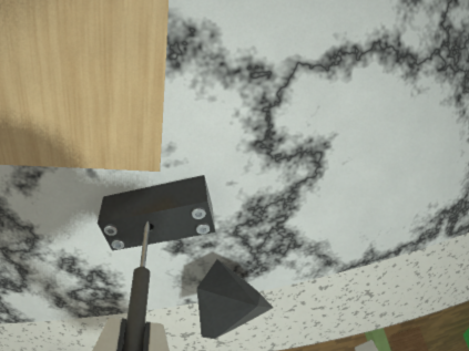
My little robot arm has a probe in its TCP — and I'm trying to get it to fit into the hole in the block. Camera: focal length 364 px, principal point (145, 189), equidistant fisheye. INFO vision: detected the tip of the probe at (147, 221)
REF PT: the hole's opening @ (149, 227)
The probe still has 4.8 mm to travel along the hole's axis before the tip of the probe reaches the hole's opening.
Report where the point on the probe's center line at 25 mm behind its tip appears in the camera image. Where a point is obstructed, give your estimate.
(142, 263)
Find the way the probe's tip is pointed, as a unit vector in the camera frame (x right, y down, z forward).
[0.09, -0.63, 0.77]
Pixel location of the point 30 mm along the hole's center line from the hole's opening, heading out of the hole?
(145, 275)
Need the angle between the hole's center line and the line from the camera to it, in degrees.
44
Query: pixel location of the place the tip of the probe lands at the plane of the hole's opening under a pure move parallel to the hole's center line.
(148, 214)
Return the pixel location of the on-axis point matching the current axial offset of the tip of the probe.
(148, 234)
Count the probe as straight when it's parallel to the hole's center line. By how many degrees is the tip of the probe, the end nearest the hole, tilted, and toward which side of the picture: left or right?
2° to the right
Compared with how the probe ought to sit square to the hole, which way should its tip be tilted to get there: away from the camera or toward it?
Away from the camera
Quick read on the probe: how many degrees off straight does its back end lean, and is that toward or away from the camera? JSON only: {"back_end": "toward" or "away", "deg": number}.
{"back_end": "away", "deg": 2}
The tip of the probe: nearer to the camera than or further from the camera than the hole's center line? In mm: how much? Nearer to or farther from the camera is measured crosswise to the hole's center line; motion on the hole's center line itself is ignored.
8.7 mm nearer
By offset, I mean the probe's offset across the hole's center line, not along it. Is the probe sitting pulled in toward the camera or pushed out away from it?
Pulled in toward the camera, 8.7 mm.
